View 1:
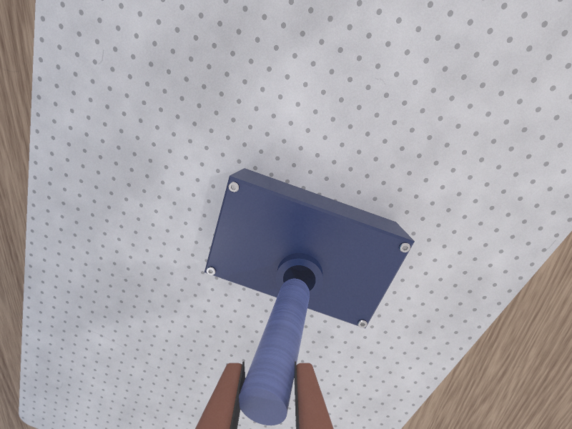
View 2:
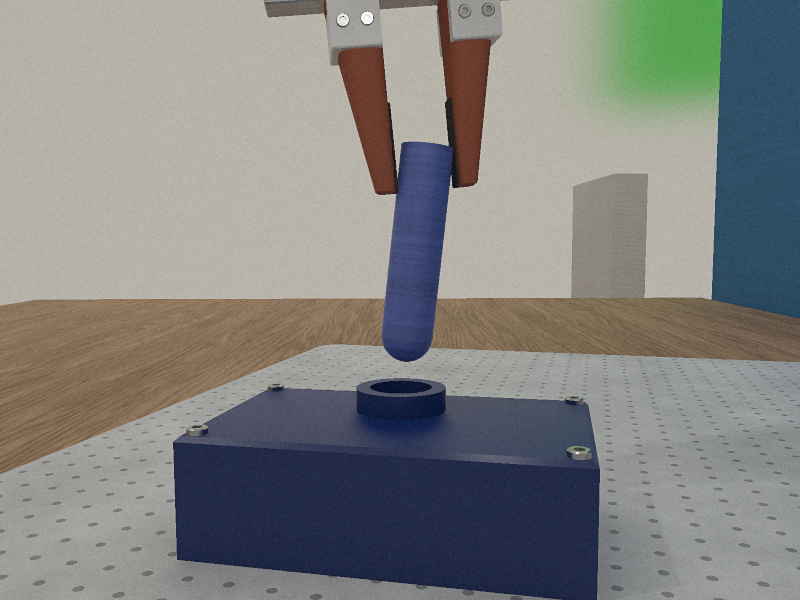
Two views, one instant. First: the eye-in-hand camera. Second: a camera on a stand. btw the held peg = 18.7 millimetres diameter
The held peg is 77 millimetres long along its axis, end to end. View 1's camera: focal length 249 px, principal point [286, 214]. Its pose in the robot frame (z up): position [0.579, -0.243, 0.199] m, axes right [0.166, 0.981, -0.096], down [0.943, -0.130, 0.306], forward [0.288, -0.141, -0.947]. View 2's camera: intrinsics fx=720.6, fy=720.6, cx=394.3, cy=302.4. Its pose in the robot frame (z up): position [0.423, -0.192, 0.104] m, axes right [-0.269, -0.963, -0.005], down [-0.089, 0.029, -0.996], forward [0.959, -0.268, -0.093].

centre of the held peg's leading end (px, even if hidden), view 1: [297, 285]
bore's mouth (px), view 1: [299, 279]
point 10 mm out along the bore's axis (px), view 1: [298, 288]
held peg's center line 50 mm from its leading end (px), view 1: [279, 347]
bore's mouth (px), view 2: [400, 386]
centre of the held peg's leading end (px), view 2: [404, 360]
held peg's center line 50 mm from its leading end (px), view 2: [419, 222]
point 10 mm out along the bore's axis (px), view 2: [400, 359]
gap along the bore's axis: 1.0 cm
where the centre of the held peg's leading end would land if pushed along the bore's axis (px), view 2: [404, 387]
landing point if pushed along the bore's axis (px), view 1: [297, 277]
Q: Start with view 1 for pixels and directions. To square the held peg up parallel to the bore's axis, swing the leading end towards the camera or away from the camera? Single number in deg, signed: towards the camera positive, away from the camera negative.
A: -0.9
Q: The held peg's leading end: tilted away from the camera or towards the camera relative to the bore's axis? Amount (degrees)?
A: towards, 0.9°
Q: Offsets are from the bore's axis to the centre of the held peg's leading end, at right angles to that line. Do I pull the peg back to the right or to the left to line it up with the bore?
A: right
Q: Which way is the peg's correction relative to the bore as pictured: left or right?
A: Right
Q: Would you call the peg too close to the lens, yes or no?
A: Yes
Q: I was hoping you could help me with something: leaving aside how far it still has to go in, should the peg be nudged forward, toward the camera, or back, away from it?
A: back
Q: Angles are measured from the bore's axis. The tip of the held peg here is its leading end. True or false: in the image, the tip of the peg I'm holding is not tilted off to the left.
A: True
